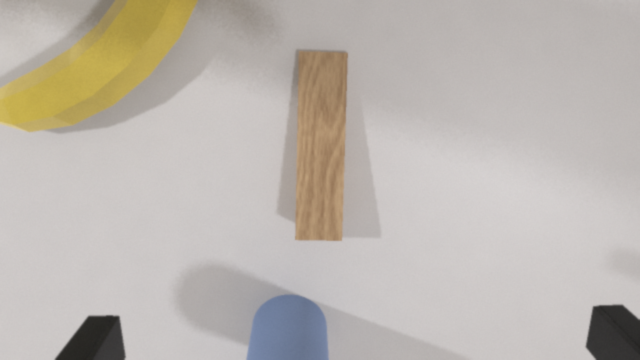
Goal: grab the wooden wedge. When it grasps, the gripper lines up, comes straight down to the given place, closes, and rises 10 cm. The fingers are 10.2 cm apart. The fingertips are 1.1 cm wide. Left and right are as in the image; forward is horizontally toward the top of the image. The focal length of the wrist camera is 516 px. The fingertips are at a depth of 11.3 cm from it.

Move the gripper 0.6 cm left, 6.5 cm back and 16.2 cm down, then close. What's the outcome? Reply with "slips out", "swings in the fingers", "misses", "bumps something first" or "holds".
misses
